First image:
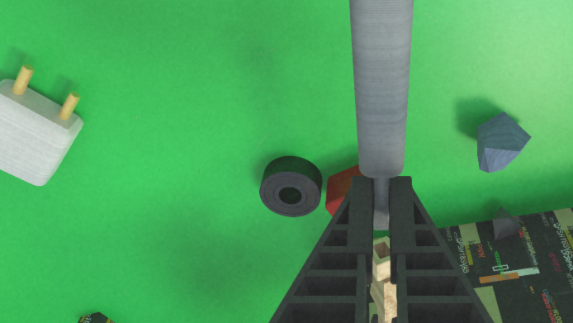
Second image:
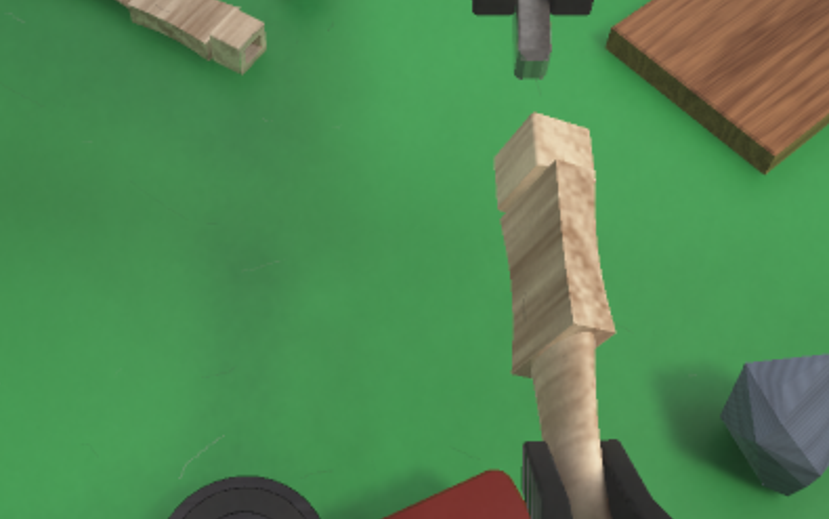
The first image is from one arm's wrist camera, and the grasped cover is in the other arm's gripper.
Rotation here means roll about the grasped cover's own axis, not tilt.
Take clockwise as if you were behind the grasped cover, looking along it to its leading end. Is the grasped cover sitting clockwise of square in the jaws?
Yes
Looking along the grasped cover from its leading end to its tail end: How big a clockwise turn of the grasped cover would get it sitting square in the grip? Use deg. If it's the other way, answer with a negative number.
24.9
